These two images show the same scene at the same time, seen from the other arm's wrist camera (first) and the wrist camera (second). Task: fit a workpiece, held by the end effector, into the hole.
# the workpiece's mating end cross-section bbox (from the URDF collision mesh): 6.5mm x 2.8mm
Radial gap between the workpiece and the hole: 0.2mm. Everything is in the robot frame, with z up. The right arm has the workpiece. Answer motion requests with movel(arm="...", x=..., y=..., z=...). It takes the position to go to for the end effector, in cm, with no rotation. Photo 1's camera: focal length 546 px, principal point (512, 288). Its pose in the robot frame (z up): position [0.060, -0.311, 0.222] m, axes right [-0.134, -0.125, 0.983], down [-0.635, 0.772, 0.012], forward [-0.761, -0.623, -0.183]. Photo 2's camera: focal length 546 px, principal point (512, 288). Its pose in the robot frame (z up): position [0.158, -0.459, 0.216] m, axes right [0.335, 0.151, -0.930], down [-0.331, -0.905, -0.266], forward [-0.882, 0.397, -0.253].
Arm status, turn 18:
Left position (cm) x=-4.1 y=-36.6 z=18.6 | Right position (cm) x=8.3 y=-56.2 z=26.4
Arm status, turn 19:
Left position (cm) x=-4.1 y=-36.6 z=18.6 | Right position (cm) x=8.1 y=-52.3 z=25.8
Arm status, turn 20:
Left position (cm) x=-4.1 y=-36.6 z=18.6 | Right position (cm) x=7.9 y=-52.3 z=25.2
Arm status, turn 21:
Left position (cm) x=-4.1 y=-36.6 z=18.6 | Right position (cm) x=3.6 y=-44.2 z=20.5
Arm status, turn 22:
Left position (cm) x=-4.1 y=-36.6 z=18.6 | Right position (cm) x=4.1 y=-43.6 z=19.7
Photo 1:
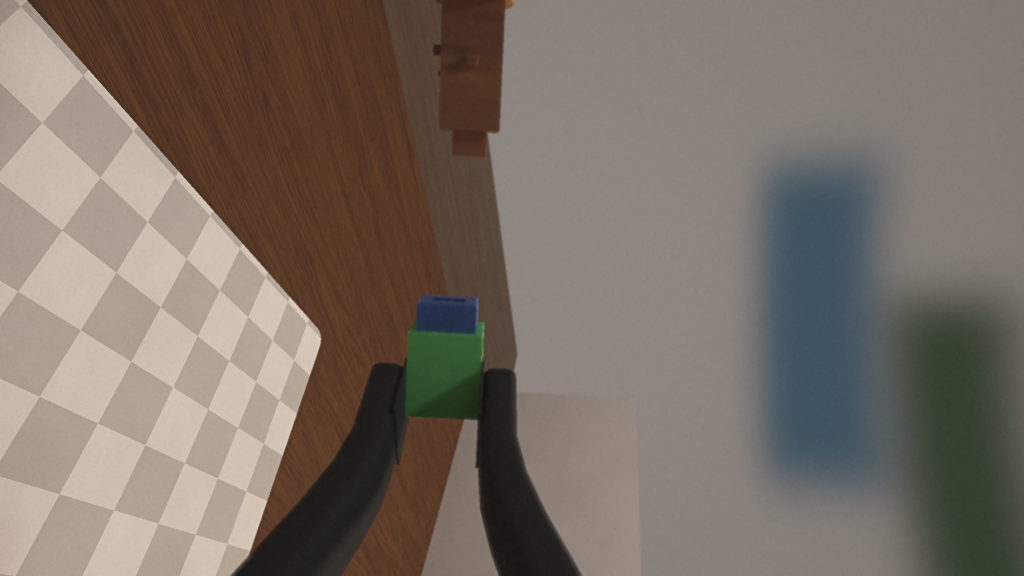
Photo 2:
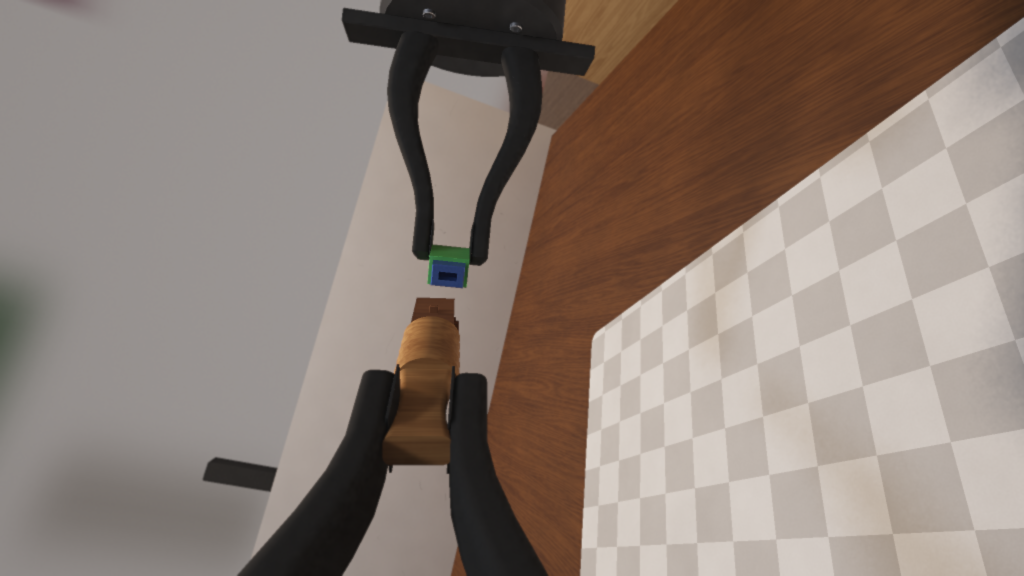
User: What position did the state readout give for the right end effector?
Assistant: x=4.1 y=-43.6 z=19.7

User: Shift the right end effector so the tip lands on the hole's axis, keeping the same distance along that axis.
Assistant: movel(arm="right", x=4.2, y=-43.6, z=19.4)
